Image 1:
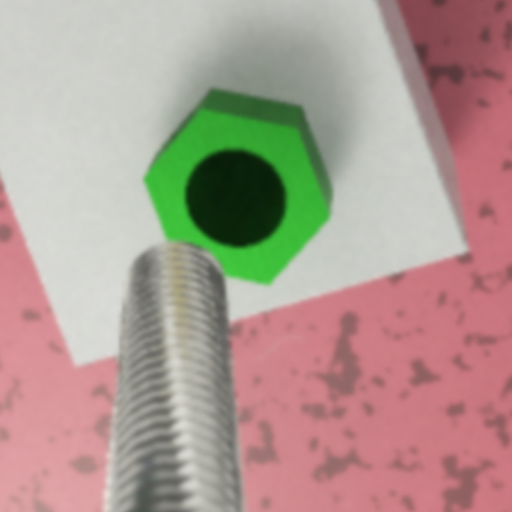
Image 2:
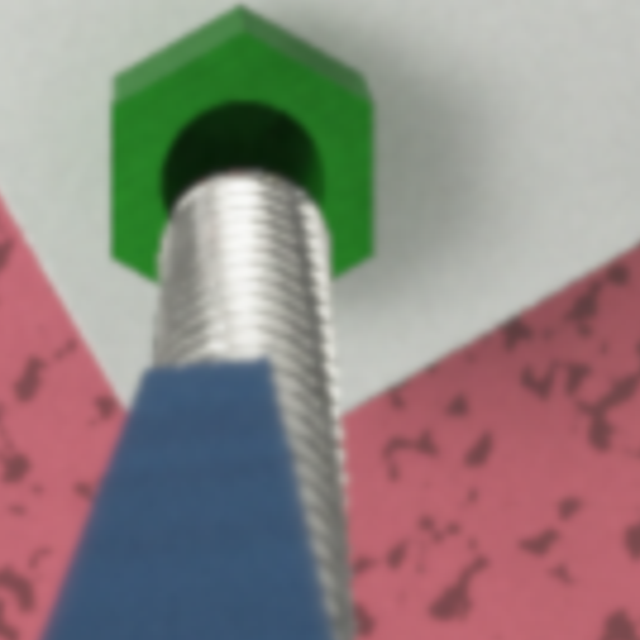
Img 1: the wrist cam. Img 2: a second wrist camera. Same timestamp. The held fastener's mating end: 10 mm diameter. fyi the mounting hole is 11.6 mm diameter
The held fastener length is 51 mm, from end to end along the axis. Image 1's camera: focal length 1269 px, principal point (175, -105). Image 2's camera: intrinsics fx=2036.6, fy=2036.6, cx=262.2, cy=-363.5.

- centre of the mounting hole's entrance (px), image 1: (235, 198)
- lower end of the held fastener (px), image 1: (175, 286)
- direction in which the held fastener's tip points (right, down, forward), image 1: [0.00, -0.20, 0.98]
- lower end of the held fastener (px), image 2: (246, 247)
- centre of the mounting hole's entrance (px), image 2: (242, 182)
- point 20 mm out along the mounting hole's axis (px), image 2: (254, 282)
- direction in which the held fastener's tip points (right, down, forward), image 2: [0.00, -0.20, 0.98]
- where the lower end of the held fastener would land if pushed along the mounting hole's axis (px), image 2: (234, 138)
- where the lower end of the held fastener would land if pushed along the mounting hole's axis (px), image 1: (207, 198)
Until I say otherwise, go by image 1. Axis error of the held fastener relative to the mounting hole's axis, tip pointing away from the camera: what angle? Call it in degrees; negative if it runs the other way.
-1
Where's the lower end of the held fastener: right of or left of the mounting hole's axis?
left
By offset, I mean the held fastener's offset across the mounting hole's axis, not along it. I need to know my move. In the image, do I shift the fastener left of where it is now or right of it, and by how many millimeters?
Right of it, 3 mm
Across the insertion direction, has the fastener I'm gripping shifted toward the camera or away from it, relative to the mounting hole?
It has shifted away from the camera.
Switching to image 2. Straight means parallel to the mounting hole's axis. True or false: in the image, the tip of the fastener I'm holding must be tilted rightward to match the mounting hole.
False
